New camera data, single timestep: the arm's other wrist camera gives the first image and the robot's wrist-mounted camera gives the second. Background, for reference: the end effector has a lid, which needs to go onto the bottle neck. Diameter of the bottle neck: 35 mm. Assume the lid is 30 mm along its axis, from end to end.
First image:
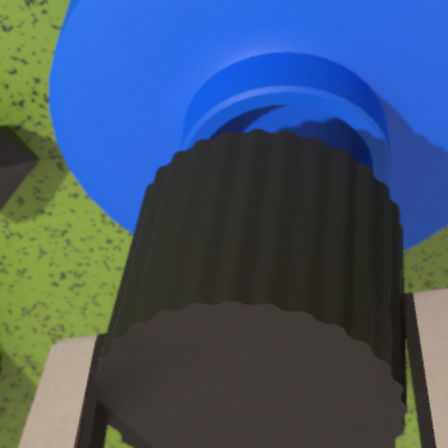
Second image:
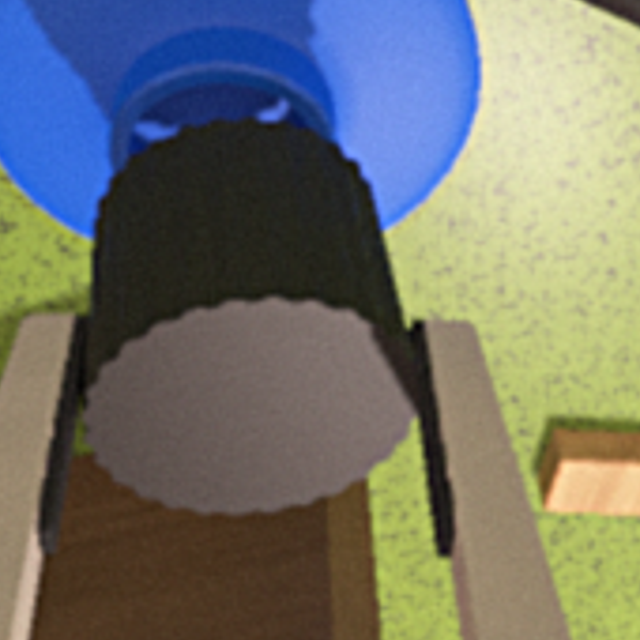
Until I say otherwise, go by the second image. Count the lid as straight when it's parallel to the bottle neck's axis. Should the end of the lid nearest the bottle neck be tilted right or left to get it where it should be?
right
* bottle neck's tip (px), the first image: [285, 173]
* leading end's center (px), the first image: [270, 228]
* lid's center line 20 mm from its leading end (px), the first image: [257, 338]
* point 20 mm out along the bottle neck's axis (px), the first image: [287, 267]
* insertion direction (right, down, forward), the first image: [0.00, -0.53, 0.85]
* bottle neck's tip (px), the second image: [222, 158]
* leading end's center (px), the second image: [236, 225]
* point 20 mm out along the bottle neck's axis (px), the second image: [217, 259]
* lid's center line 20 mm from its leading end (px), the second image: [247, 343]
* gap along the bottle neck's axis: 1.3 cm
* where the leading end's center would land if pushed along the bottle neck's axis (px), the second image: [238, 163]
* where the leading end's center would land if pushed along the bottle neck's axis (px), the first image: [270, 170]
